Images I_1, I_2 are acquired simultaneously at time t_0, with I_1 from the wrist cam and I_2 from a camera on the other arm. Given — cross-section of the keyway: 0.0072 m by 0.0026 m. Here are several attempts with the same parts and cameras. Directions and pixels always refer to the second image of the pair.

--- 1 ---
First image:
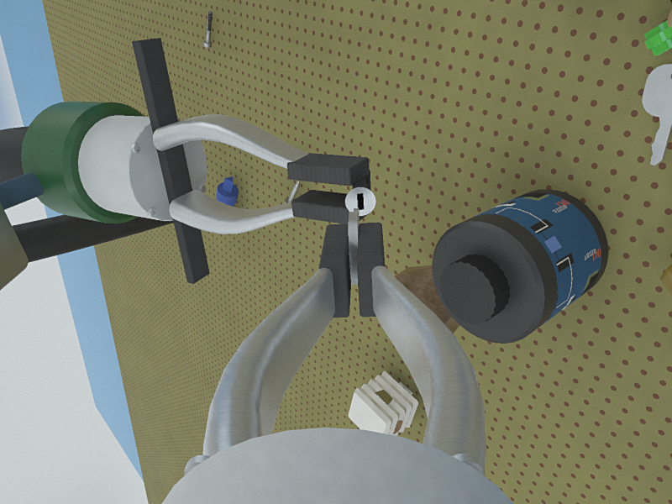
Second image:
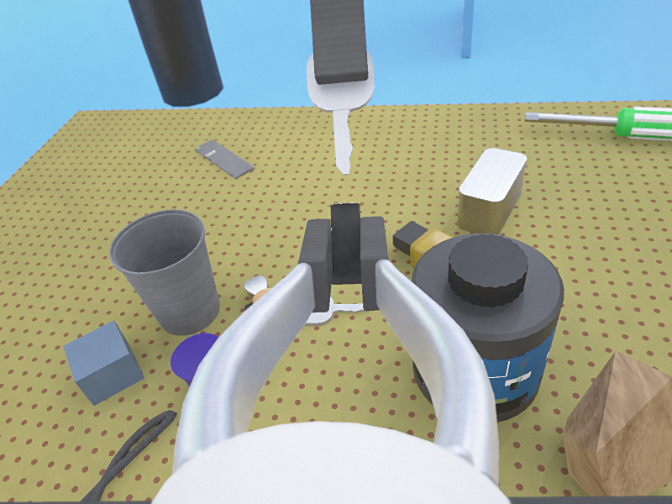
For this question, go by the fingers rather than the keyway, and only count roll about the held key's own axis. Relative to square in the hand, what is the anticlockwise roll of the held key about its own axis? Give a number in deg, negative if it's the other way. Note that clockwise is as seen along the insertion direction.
0
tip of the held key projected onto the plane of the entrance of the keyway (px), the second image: (347, 204)
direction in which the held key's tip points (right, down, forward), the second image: [0.06, 1.00, -0.03]

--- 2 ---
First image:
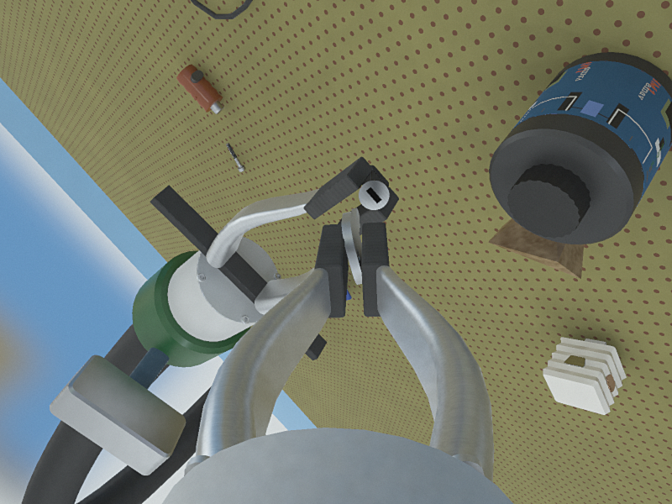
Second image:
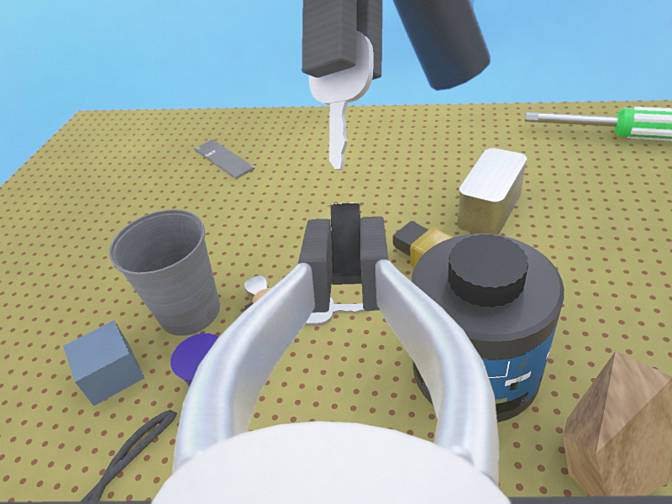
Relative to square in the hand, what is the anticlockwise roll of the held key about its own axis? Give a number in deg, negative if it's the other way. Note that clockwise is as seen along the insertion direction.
11
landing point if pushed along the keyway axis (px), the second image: (340, 202)
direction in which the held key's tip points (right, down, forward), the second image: [-0.01, 1.00, -0.01]

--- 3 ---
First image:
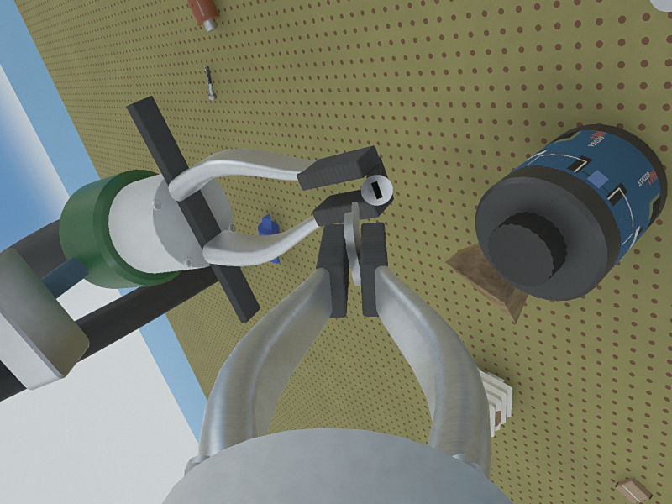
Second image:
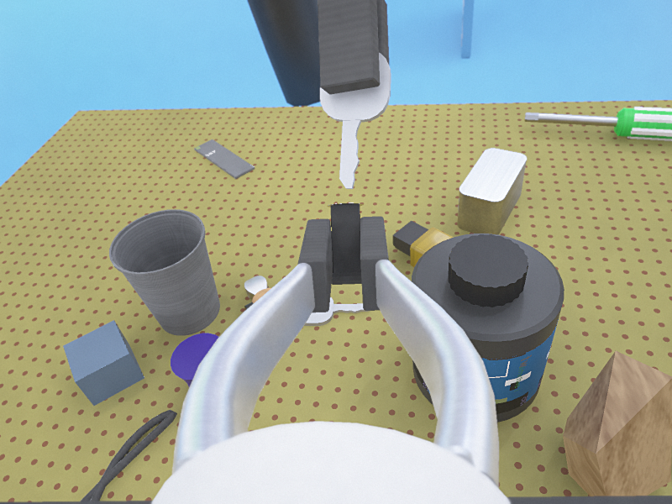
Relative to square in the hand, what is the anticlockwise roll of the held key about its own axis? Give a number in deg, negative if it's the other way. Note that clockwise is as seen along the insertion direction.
8
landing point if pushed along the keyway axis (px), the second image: (349, 201)
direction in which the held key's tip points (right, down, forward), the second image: [-0.06, 1.00, 0.01]
